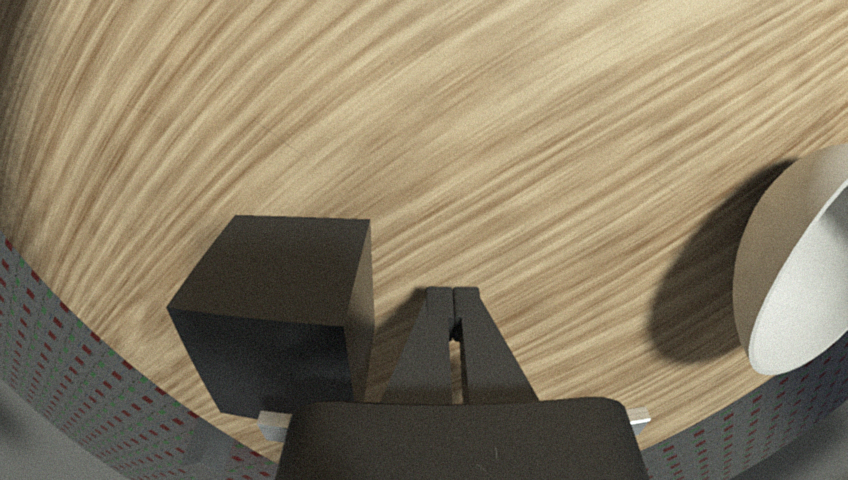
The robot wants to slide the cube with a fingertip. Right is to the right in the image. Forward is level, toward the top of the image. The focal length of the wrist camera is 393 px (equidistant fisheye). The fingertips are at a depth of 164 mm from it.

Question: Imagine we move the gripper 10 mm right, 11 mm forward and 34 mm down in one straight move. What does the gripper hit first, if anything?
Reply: The table

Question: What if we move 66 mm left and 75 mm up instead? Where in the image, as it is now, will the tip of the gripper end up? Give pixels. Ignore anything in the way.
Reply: [244, 448]

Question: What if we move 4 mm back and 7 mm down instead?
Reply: [450, 296]
